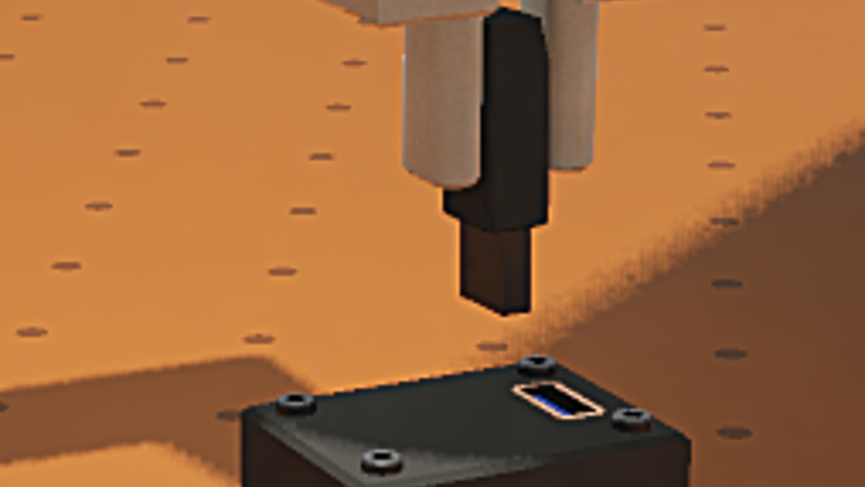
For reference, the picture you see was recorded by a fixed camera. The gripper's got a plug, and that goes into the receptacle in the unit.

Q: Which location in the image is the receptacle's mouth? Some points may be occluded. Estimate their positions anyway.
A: (557, 400)
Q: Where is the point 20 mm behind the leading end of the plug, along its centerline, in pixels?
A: (495, 161)
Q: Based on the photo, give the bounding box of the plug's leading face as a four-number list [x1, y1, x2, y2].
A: [459, 292, 531, 317]
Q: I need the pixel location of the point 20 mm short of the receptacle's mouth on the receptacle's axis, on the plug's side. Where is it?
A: (562, 255)
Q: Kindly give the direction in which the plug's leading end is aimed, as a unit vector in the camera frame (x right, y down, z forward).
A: [0.04, 0.95, 0.31]
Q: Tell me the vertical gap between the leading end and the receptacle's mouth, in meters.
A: 0.0086 m
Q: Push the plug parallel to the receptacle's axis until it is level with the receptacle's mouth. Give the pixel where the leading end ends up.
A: (493, 364)
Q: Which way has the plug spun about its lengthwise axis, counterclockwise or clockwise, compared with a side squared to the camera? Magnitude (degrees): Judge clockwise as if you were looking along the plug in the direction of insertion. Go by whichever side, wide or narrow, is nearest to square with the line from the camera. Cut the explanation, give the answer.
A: Counterclockwise, 29°
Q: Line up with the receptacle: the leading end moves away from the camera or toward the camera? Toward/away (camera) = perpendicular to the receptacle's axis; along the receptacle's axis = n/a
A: Toward
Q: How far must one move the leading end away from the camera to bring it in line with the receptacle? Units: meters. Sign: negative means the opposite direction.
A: -0.0143
